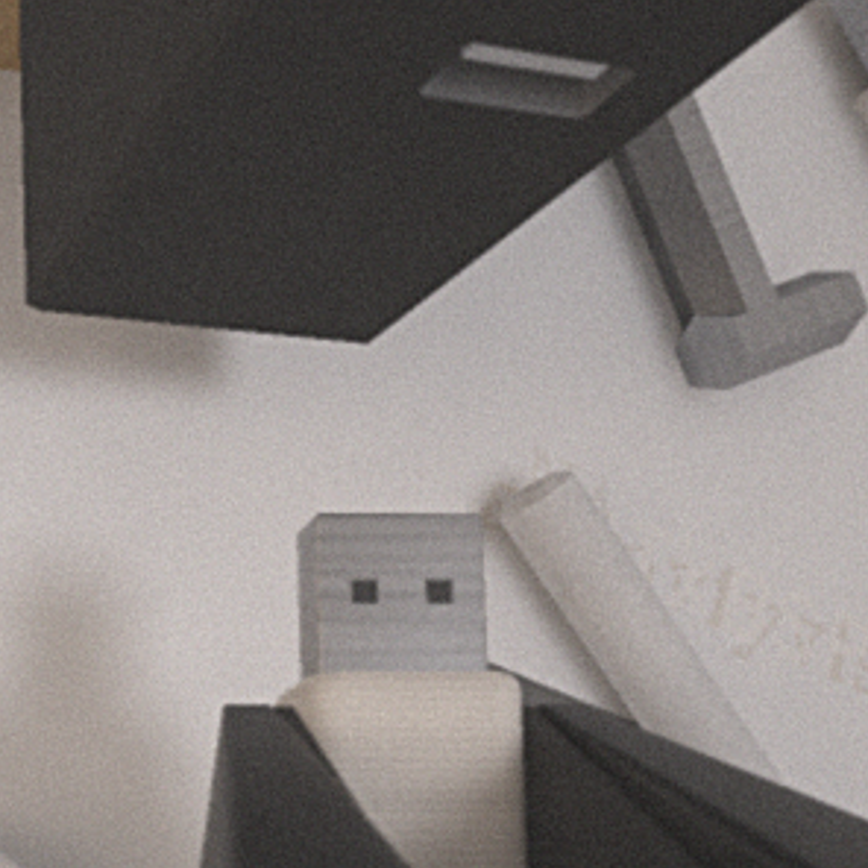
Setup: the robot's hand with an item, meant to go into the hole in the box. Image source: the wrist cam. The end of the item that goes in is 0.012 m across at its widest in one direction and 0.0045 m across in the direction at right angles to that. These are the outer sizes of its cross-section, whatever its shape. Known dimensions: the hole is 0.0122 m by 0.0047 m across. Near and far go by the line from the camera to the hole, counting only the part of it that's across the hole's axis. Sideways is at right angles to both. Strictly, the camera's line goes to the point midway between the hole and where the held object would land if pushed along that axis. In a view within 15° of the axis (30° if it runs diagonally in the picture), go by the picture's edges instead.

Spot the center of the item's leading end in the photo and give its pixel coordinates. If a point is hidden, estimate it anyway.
[387, 522]
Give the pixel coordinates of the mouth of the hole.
[526, 82]
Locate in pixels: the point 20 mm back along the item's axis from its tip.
[396, 795]
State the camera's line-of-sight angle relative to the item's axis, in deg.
73°
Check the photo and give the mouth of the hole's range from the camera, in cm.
10.0 cm
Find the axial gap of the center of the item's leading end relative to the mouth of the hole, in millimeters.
23.2 mm
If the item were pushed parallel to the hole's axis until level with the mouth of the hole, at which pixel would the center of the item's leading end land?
[372, 218]
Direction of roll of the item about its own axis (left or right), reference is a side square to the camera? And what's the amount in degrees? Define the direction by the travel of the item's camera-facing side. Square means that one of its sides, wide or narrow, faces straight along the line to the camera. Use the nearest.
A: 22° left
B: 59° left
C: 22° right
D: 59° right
C
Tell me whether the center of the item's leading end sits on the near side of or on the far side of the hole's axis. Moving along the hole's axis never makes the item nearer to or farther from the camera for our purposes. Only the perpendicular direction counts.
Far side
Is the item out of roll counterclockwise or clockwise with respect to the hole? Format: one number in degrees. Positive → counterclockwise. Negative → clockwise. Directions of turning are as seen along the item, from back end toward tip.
13
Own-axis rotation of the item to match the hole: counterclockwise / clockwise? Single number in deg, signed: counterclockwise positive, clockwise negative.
-13
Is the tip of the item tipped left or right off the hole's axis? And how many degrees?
Right, 1°
